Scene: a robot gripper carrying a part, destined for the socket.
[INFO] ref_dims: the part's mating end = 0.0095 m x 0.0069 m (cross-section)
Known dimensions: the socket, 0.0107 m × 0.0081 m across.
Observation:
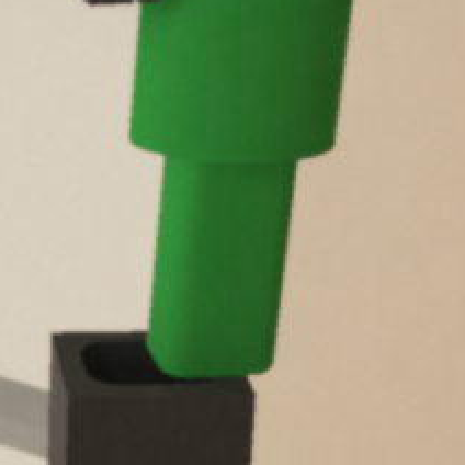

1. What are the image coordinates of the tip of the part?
(208, 357)
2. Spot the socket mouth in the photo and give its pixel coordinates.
(149, 361)
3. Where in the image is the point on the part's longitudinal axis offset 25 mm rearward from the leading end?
(240, 58)
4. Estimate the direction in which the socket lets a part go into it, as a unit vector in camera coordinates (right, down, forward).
[0.00, 0.96, 0.30]
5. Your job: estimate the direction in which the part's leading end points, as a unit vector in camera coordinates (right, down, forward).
[-0.05, 0.95, 0.31]
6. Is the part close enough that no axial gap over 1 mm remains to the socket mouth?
Yes
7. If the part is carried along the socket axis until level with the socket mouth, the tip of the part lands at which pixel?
(208, 362)
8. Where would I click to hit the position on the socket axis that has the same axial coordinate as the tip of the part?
(149, 357)
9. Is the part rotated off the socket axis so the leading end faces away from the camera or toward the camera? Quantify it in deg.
Away, 1°
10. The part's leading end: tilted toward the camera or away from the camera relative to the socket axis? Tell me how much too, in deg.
Away, 1°
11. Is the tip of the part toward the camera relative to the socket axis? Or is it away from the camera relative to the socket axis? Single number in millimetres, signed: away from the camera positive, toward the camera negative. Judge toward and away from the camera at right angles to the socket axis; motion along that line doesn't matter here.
0.8
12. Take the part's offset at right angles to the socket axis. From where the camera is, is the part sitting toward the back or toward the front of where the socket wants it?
back
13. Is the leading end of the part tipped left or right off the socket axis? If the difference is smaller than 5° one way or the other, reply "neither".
neither
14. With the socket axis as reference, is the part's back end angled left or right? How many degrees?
Right, 3°
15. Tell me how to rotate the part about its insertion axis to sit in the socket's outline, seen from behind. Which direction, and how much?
Clockwise, 7 degrees
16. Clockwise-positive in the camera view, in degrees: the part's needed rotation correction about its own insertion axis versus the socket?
7°
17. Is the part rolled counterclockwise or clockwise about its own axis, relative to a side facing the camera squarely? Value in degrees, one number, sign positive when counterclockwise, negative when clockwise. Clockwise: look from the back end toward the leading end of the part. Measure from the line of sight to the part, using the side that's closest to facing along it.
21
